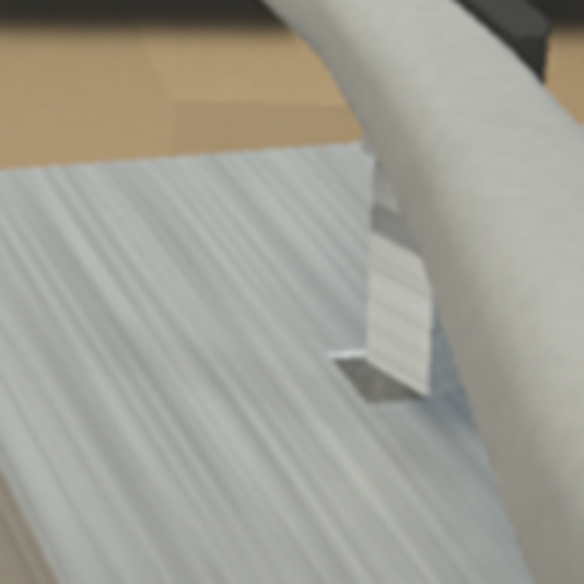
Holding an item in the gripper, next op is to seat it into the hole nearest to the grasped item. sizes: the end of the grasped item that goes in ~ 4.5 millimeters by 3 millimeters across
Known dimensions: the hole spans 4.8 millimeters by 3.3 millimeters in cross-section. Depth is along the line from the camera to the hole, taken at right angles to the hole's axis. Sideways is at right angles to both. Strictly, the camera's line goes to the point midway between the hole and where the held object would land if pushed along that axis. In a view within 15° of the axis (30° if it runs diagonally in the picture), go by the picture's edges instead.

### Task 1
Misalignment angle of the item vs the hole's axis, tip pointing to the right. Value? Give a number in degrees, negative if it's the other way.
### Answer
+2.3
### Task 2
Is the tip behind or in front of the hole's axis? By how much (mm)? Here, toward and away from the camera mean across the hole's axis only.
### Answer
4 mm in front
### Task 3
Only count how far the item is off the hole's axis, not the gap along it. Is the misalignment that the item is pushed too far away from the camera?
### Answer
No
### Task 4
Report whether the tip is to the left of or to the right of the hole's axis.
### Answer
right
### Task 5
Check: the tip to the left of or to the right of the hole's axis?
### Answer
right
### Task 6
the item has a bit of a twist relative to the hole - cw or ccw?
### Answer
ccw
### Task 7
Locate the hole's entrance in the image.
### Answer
(378, 375)
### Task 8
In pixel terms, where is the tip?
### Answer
(417, 372)
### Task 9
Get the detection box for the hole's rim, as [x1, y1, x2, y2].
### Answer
[331, 350, 426, 401]
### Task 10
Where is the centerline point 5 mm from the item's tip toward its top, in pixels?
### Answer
(421, 288)
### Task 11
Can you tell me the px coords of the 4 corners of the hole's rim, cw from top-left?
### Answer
(331, 354), (387, 350), (426, 396), (368, 401)
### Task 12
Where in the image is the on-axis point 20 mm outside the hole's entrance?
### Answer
(405, 54)
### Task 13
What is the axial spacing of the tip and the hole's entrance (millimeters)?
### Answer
3
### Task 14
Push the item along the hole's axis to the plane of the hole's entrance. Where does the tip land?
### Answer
(413, 420)
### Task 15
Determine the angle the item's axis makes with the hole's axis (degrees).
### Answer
3.6
